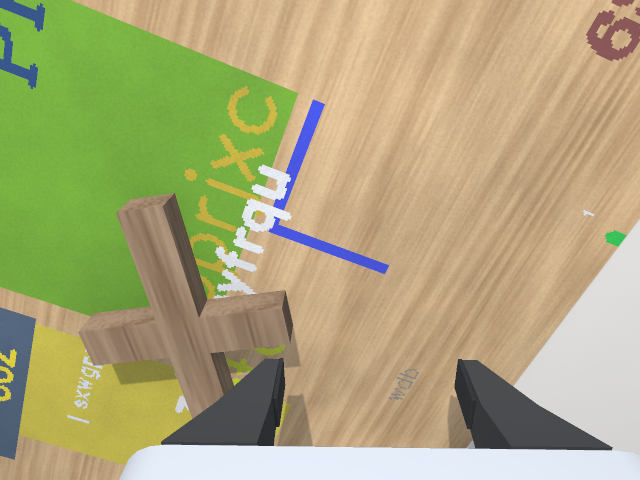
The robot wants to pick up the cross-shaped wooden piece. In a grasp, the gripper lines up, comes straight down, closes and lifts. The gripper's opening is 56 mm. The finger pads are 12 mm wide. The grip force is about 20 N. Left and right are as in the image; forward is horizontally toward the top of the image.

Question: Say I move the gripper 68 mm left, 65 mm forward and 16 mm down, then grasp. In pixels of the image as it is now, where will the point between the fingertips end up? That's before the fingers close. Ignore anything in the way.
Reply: [150, 164]

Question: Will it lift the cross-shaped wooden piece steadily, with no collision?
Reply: No.
